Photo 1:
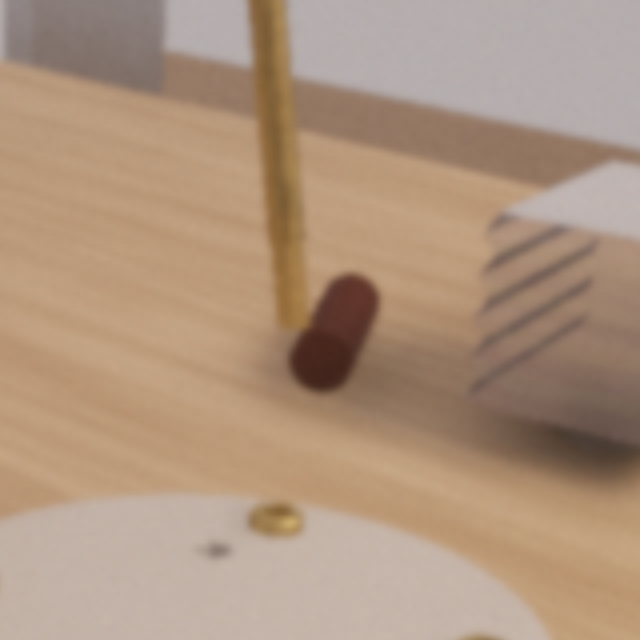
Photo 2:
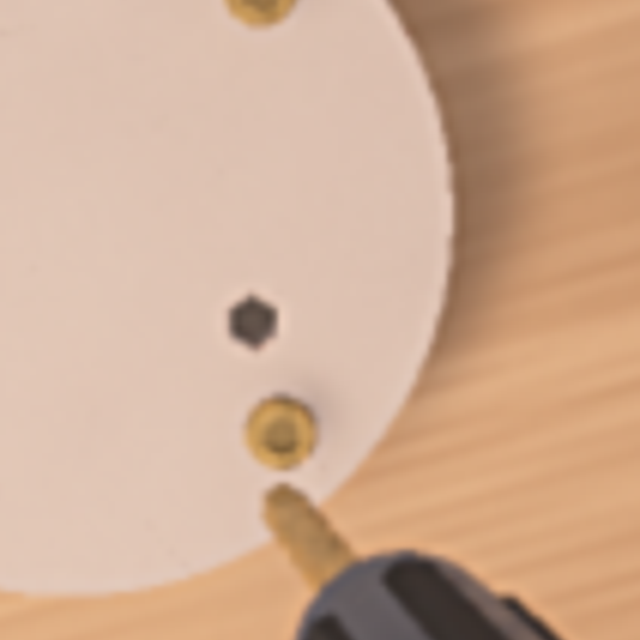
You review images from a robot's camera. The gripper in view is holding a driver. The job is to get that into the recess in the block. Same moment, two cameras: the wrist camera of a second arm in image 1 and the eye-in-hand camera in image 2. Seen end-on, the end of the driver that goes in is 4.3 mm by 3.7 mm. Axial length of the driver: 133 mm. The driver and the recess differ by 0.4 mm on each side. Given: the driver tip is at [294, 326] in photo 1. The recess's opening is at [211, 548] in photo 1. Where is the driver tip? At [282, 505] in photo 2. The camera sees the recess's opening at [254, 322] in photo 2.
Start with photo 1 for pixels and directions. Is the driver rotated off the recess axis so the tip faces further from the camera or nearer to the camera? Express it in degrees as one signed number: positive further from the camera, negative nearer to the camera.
-2

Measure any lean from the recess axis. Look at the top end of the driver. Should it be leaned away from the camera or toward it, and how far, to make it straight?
Toward the camera, 2 degrees

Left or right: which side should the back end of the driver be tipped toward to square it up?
Right

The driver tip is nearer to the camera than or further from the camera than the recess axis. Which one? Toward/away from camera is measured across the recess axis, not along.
Further

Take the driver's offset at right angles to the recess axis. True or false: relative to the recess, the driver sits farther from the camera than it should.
True

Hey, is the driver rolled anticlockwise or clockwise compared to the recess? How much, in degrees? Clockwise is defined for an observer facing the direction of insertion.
Unclear from this view: somewhere between 29° clockwise and 2° anticlockwise. A closer look or another angle would help.
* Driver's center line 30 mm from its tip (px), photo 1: [271, 59]
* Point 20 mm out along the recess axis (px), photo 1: [222, 388]
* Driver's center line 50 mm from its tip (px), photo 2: [370, 619]
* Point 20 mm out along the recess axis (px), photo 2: [254, 370]
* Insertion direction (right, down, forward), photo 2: [0.00, -0.25, 0.97]
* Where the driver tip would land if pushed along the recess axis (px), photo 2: [280, 432]
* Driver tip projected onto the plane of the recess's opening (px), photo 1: [277, 526]

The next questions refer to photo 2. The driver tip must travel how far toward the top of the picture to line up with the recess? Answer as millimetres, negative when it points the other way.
10.6

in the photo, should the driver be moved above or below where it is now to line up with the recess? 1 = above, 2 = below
1

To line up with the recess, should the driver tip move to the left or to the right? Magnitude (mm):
Left, 2.5 mm

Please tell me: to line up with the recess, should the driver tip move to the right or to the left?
Left
